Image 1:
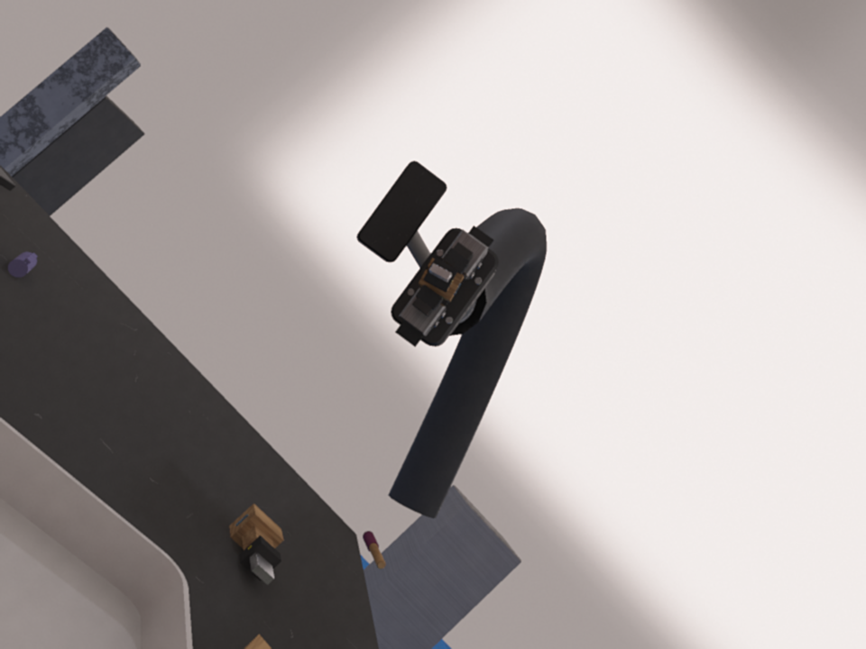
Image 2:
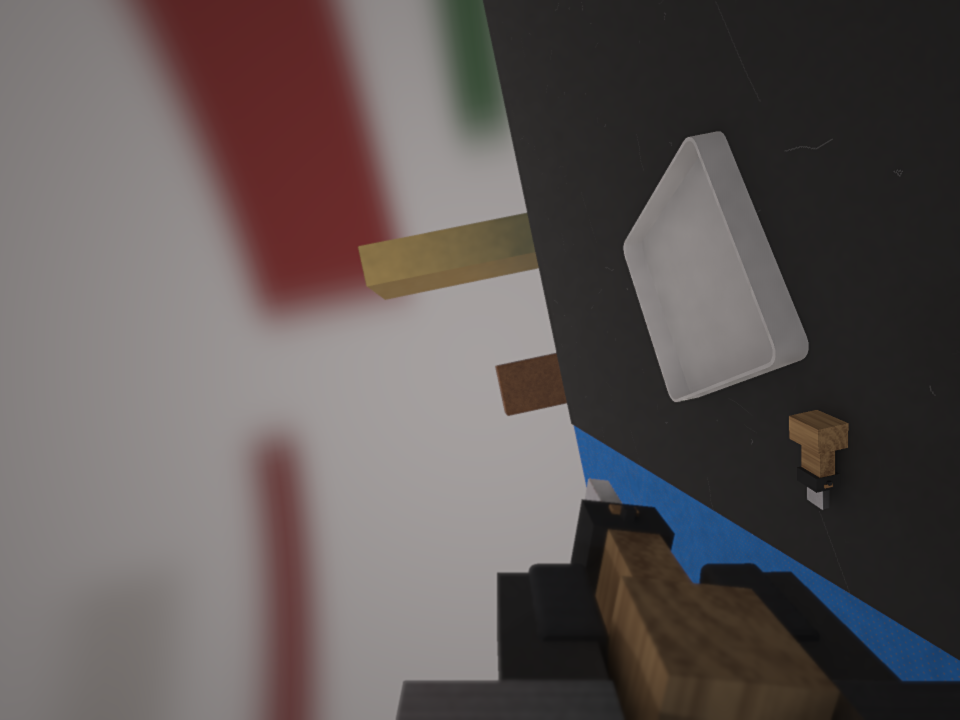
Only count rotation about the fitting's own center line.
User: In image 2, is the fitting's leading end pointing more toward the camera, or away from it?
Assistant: Away
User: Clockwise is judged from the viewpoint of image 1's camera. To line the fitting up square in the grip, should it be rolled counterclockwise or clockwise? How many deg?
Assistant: Clockwise, 7°
